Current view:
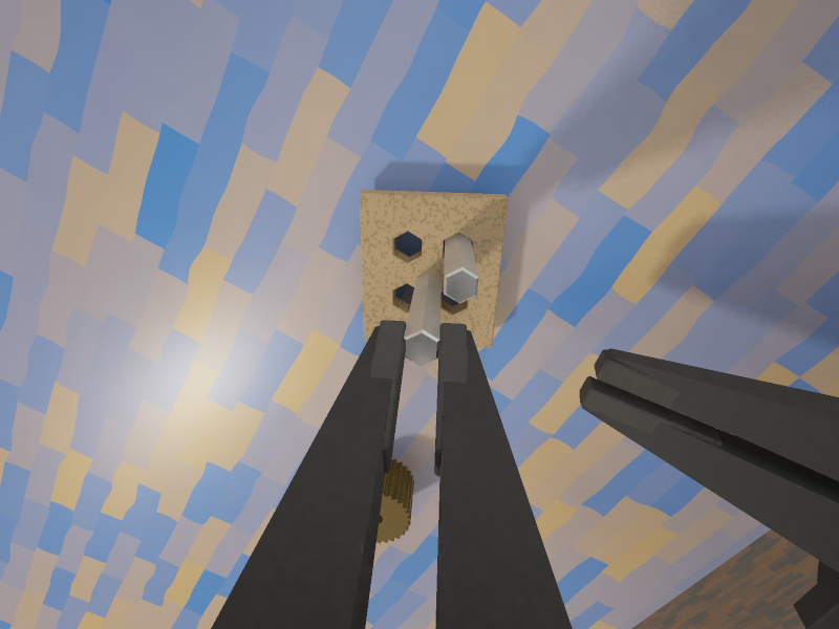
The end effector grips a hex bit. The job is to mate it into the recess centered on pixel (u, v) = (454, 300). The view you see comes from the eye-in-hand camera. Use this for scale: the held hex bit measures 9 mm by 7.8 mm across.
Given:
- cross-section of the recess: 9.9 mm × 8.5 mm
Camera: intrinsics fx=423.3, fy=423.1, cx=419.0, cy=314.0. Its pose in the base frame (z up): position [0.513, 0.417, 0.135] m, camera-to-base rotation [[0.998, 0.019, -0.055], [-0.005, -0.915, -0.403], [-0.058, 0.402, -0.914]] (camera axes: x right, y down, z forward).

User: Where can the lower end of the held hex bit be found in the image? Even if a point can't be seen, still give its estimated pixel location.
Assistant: (428, 286)
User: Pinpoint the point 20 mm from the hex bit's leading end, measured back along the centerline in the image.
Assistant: (425, 309)
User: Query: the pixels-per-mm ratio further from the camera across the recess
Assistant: 3.0
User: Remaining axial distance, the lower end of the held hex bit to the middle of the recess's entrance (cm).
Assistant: 0.0 cm
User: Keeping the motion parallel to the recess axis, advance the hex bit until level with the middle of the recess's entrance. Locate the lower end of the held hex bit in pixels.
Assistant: (428, 285)
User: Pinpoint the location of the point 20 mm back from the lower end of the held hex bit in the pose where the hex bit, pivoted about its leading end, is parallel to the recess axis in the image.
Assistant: (425, 311)
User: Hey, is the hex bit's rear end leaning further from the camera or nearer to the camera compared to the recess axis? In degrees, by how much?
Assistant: 1.4 deg nearer
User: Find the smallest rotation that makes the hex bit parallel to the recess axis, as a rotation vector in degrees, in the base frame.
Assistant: [1, 0, 0]
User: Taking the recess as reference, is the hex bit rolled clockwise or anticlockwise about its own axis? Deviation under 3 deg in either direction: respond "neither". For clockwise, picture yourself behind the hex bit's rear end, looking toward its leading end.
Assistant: neither
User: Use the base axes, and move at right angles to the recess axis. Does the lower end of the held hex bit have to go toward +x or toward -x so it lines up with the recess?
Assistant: +x
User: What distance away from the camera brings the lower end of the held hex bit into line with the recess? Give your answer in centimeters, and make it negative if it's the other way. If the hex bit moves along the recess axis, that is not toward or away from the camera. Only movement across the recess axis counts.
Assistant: 0.5
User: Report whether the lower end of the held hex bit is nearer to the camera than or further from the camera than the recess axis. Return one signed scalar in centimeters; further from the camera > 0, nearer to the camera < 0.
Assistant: -0.5
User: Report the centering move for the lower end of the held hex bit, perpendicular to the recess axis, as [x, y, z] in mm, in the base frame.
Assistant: [8.1, -4.8, 0.0]
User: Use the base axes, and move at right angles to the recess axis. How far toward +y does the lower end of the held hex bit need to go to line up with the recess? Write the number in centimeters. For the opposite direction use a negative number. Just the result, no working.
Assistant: -0.5
